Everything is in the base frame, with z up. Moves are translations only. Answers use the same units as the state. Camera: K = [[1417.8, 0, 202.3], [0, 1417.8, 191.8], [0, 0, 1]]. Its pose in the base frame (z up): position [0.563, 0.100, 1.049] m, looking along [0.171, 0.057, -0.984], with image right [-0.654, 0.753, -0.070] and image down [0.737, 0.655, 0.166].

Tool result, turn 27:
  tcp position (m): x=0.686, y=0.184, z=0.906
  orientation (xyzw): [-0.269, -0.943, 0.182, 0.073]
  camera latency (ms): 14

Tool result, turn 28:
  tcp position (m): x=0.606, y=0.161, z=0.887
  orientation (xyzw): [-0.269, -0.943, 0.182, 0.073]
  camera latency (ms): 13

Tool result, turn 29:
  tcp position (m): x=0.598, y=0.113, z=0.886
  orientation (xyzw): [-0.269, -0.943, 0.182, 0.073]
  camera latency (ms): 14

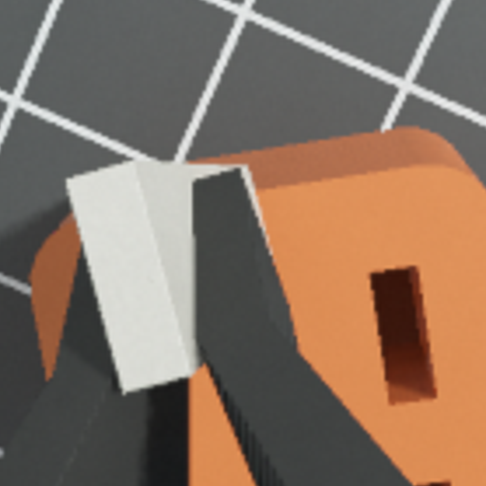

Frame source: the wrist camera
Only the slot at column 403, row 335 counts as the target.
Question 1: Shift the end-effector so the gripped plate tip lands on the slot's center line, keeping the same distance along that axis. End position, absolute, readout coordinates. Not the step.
x=0.594, y=0.142, z=0.886

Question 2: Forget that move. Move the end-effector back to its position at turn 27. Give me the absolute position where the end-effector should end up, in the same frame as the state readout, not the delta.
x=0.686, y=0.184, z=0.906
